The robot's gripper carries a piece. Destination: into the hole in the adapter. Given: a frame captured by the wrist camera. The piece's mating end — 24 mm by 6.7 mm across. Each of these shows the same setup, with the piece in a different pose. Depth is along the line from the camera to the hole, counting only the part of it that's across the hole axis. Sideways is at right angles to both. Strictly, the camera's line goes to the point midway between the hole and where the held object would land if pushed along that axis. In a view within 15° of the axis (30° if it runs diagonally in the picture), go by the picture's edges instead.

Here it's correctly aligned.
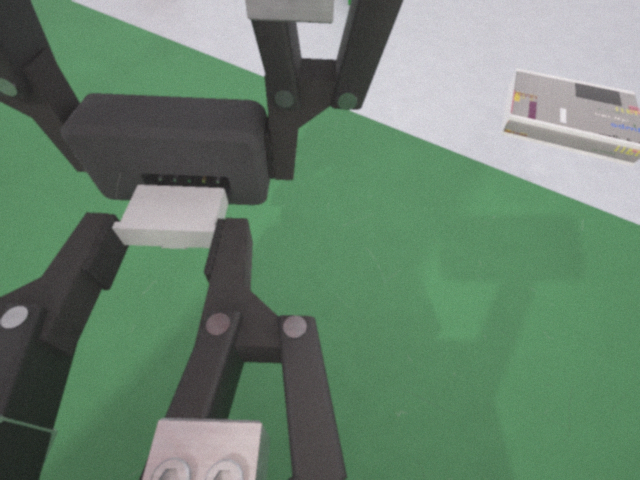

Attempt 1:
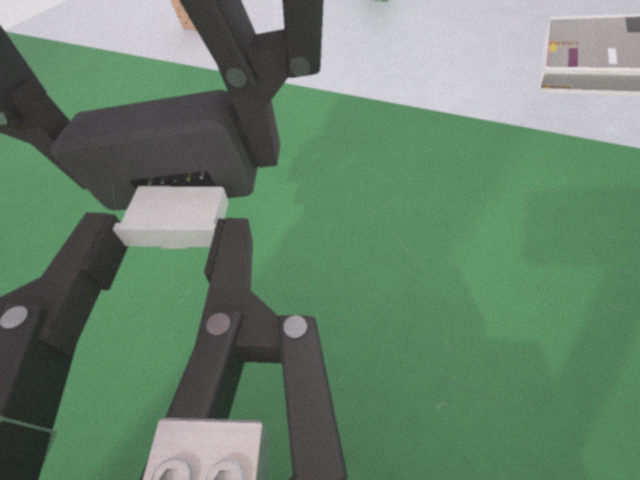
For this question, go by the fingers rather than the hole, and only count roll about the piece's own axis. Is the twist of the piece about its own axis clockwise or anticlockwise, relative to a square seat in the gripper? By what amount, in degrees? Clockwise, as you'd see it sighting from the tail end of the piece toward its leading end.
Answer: anticlockwise, 3°
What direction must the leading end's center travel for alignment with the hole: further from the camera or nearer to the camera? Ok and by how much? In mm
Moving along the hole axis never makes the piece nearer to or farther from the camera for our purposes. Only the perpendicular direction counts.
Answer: further, 3.4 mm
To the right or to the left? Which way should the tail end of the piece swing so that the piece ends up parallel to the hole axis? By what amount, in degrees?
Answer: 0°
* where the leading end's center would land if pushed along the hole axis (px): (188, 182)

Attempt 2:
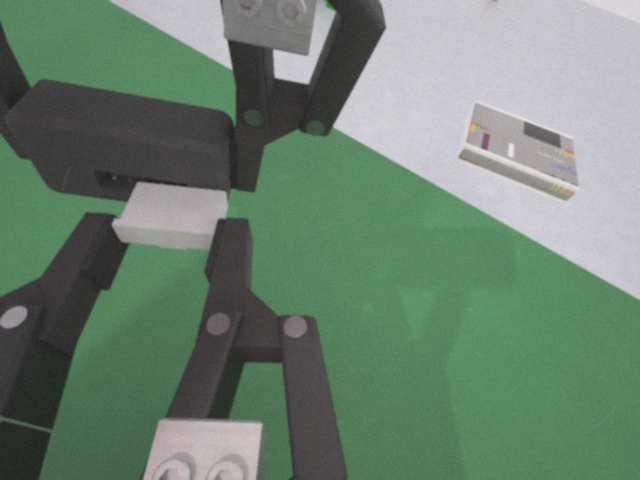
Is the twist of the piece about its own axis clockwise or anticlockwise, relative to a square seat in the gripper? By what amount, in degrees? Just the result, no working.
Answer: clockwise, 6°
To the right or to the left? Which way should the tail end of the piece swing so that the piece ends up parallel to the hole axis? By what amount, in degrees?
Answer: 0°
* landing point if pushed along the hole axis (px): (185, 192)

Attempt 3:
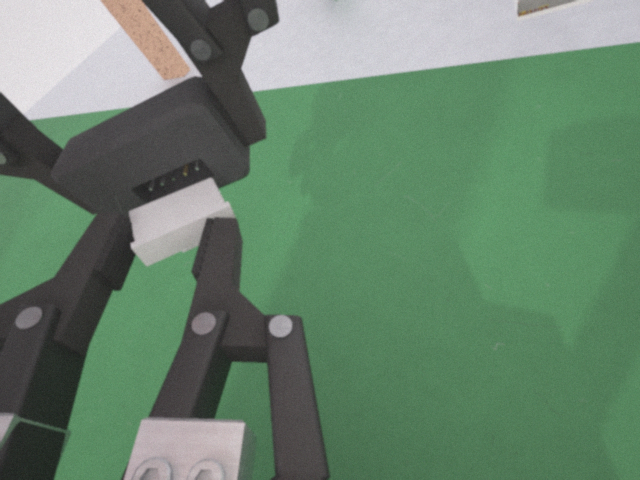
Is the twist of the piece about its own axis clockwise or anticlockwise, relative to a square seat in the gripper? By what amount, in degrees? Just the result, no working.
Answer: anticlockwise, 11°
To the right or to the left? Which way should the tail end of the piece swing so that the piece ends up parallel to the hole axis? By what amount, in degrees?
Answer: left, 16°
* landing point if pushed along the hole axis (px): (179, 182)

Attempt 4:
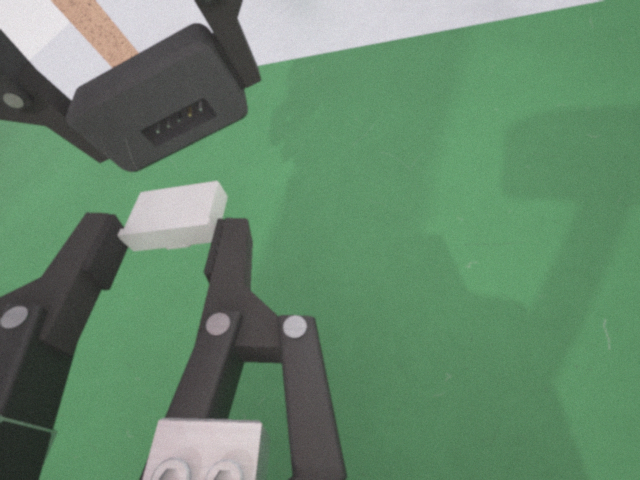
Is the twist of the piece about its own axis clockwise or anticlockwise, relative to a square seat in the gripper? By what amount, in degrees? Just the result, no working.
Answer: anticlockwise, 14°
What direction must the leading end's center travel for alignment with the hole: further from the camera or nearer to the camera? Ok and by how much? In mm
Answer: nearer, 2.5 mm
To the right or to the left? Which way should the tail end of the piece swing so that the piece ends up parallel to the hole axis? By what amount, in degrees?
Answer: right, 14°
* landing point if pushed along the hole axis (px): (184, 130)
